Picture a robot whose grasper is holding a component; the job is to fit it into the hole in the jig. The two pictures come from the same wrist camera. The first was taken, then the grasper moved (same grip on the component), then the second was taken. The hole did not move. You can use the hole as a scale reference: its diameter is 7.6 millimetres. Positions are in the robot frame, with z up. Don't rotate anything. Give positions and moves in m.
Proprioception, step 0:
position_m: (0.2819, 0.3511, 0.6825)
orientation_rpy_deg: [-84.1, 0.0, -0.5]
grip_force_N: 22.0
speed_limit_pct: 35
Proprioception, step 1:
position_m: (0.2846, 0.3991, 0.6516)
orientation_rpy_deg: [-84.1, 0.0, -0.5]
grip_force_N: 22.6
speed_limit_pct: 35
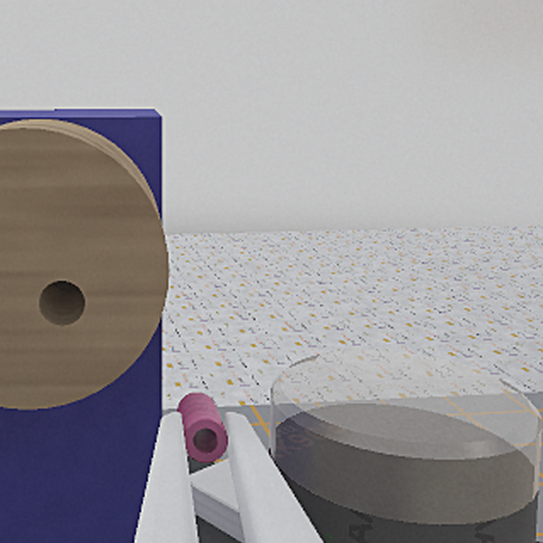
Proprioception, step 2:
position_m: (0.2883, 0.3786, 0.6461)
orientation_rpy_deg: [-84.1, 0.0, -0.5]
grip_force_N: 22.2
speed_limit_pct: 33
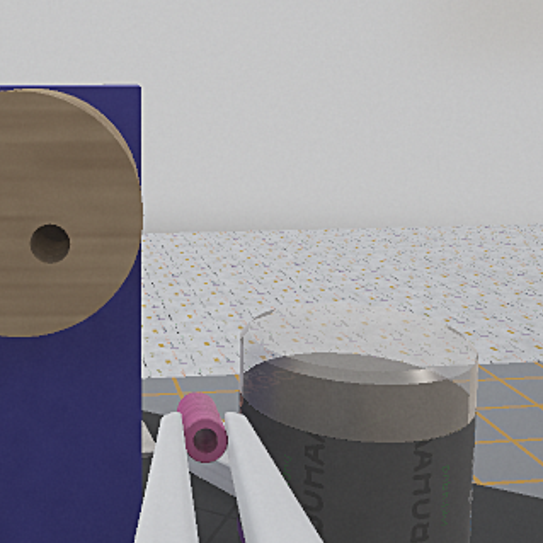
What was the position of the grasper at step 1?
(0.2846, 0.3991, 0.6516)
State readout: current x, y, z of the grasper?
(0.2883, 0.3786, 0.6461)
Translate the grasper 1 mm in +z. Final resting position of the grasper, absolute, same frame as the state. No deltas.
(0.2883, 0.3786, 0.6471)
